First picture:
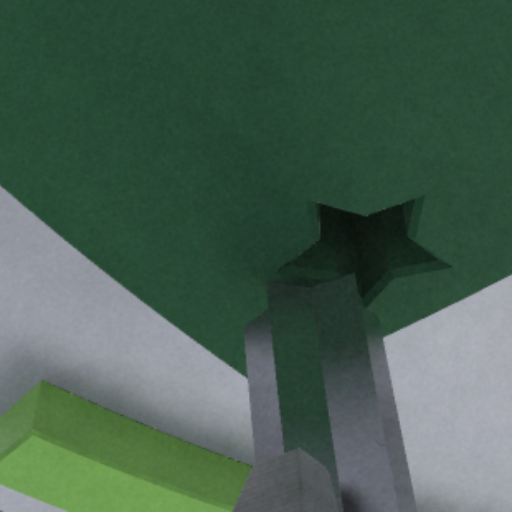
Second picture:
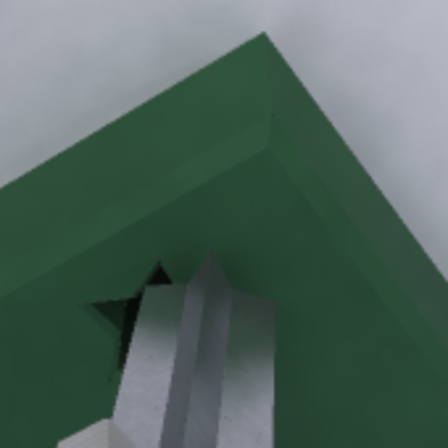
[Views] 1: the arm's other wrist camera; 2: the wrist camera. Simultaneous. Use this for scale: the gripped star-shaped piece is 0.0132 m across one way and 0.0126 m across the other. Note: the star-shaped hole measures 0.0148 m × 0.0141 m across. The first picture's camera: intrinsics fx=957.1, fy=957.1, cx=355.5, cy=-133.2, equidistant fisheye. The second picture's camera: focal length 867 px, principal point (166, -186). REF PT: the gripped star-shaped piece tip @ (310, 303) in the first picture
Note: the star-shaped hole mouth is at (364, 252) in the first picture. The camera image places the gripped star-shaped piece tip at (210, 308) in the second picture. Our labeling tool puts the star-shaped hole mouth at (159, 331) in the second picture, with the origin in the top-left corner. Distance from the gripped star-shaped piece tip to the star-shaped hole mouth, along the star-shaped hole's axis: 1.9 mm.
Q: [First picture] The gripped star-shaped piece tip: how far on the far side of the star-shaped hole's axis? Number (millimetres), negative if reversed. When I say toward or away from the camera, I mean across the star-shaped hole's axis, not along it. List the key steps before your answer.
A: The first picture: leading end at (310, 303), star-shaped hole at (364, 252)
The second picture: leading end at (210, 308), star-shaped hole at (159, 331)
Let g be the gap along the axis, d the offset away from the first picture's camera, and s the offset to the right in the first picture
s ≈ -5.5 mm
In the first picture it looks 4.6 mm out along the axis: 0.74 g + 0.68 d + 0.03 s = 4.6
In the second picture it looks -2.5 mm out along the axis: 0.71 g - 0.7 d + 0.07 s = -2.5
Solving: g = 1.9 mm, d = 4.9 mm
So: 4.9
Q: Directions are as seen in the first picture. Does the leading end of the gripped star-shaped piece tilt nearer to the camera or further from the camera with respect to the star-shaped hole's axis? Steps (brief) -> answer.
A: Leading end at (310, 303)
20 mm back along its center line: (337, 489)
If it were straight, that would be at (316, 479)
The difference has a component of 12.8 px further from the camera
At about 5.47 px/mm, that's 12.8 / 5.47 = 2.3 mm
Its rear end leans asin(2.3 / 20) = 7° that way, so its leading end points nearer to the camera
So: nearer
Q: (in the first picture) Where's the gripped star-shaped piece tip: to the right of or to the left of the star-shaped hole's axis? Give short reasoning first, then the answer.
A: Leading end at (310, 303), star-shaped hole at (364, 252)
Gap along the axis ≈ 1.9 mm
Pushed straight in, it lands at (309, 288)
Its miss has a component of 56.9 px to the left
Scale that way ≈ 10.42 px/mm
Offset = 56.9 / 10.42 = 5.5 mm
So: left
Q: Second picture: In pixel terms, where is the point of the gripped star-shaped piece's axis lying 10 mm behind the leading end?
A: (199, 384)
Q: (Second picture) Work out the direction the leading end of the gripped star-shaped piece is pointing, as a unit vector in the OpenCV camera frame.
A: [0.14, -0.13, 0.98]
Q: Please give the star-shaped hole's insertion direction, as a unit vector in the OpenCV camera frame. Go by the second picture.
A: [0.06, -0.25, 0.97]
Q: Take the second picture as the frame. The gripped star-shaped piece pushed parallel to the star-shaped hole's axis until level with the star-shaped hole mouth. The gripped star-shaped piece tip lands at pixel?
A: (210, 293)
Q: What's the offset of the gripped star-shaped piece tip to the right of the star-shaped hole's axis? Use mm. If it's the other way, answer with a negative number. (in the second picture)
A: 5.1
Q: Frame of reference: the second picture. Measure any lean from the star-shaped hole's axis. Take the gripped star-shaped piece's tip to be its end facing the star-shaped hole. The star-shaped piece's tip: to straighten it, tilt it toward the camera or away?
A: Toward, by 6°.
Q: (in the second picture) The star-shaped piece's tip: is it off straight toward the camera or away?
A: Away, by 6°.
